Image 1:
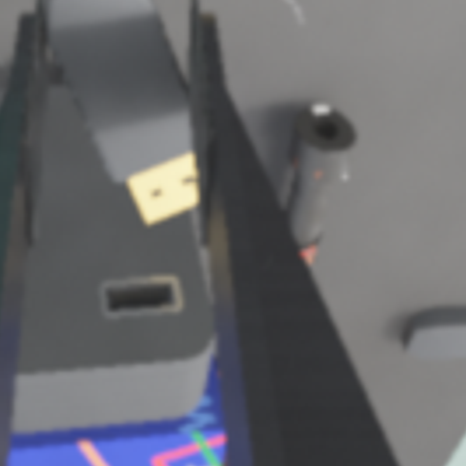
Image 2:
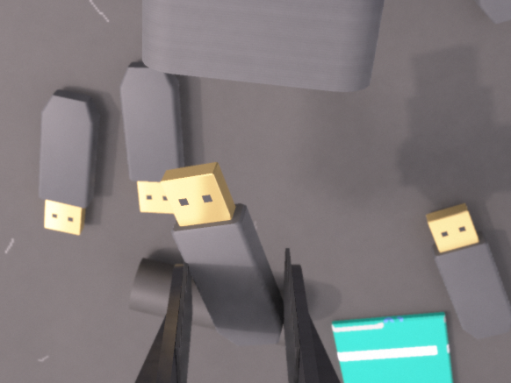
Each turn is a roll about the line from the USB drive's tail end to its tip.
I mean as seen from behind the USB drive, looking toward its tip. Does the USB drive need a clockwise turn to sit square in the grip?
yes
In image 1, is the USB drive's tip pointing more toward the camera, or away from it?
away
